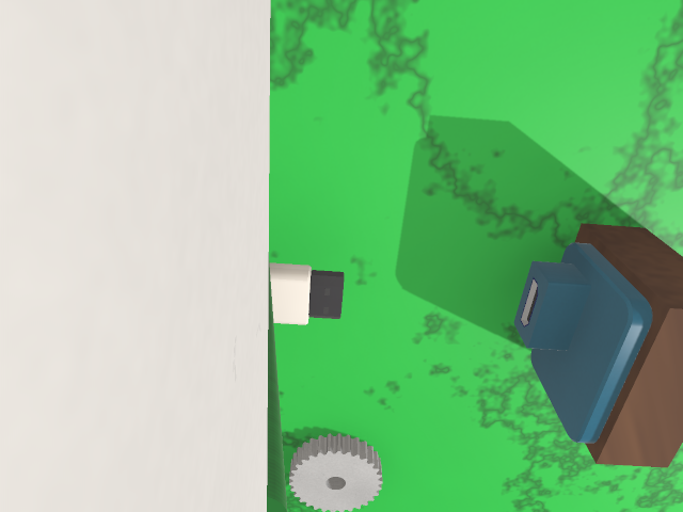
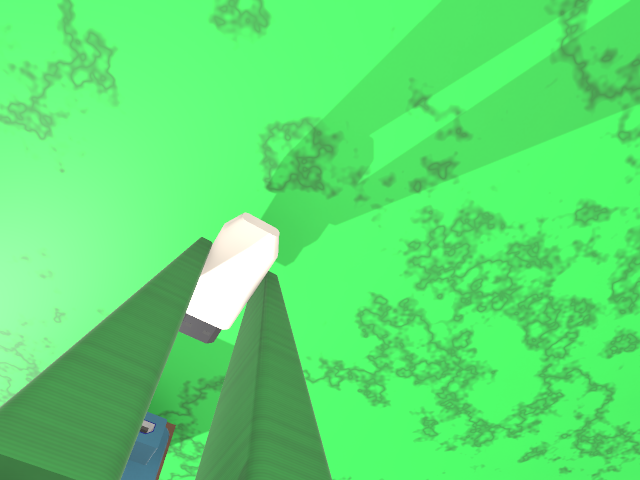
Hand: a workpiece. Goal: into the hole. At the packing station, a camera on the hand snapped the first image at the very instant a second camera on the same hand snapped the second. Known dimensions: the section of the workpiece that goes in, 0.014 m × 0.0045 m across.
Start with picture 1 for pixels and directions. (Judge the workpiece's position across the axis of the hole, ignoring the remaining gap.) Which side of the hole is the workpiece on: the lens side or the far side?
the lens side
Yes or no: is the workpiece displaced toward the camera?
Yes
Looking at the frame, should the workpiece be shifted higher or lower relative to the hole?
Higher
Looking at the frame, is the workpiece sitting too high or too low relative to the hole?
Too low
